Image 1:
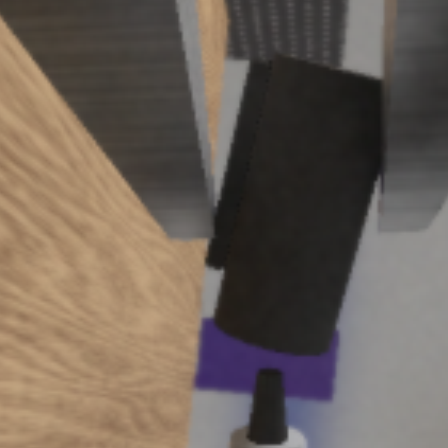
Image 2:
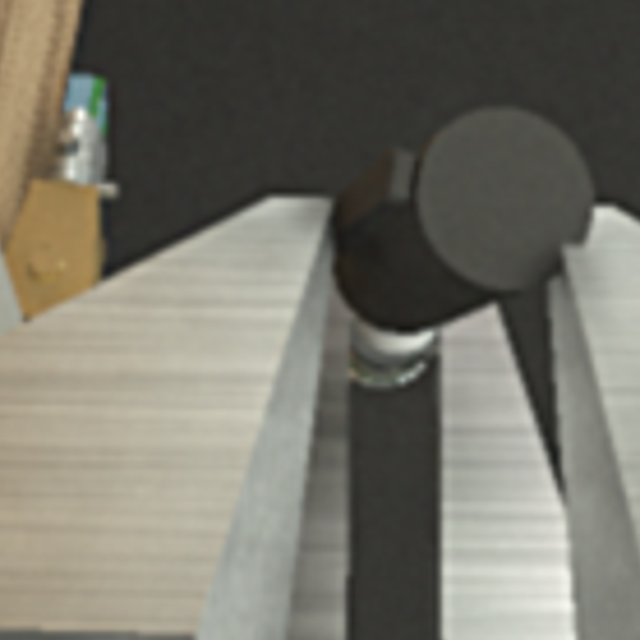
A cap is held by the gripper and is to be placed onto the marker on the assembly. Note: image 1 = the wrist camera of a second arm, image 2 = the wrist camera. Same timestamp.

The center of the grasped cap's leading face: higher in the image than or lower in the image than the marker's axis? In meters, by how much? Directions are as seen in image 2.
Higher, 0.0035 m
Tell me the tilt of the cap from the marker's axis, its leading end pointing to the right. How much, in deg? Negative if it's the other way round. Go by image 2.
-12
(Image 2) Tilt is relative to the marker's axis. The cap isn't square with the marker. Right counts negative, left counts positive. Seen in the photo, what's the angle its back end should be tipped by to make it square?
12°
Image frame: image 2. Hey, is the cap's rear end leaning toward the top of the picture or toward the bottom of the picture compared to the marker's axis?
Up
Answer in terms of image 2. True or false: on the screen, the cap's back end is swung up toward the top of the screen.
True
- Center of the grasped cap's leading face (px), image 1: (271, 335)
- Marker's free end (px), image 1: (269, 371)
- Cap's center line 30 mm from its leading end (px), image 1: (335, 85)
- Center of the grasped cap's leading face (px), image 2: (403, 261)
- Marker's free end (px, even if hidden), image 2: (401, 300)
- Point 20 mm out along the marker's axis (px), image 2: (413, 277)
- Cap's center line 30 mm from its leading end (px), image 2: (499, 202)
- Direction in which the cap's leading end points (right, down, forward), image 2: [-0.29, 0.18, 0.94]
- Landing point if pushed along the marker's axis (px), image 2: (401, 265)
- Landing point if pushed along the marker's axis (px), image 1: (270, 362)
